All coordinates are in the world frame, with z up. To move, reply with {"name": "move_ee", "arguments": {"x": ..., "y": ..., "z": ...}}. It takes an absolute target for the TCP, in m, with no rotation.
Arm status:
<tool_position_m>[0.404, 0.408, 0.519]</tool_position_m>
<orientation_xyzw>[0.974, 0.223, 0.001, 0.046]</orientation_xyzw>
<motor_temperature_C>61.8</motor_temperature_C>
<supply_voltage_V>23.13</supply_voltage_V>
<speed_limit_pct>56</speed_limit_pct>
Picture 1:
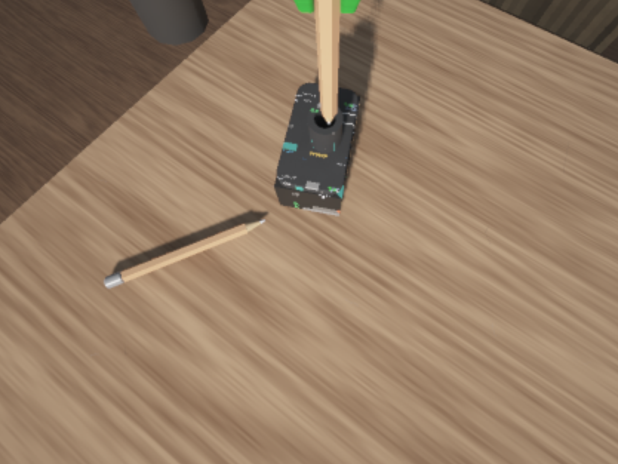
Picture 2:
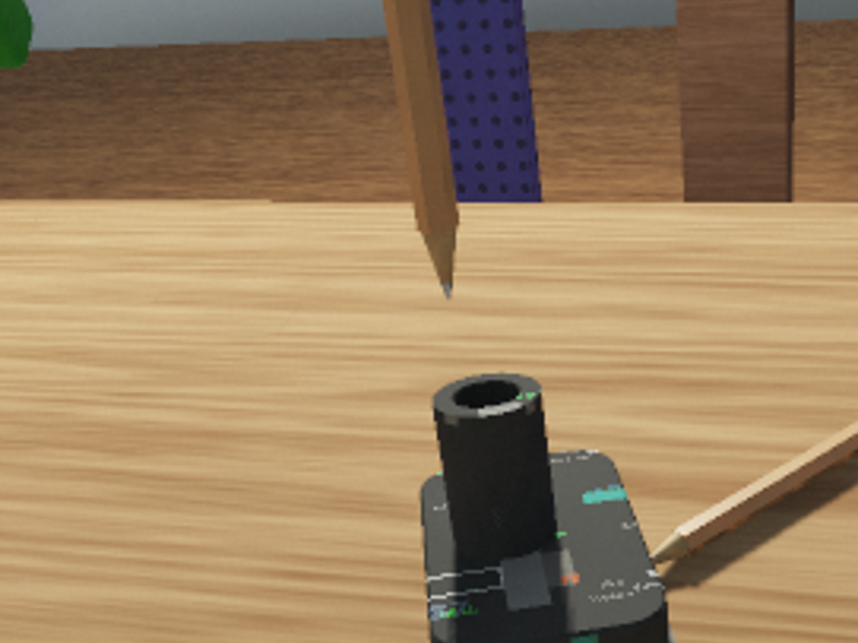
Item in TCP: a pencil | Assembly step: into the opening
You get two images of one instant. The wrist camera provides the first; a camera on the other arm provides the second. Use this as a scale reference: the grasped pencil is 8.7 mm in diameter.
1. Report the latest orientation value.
[0.974, 0.223, 0.001, 0.046]
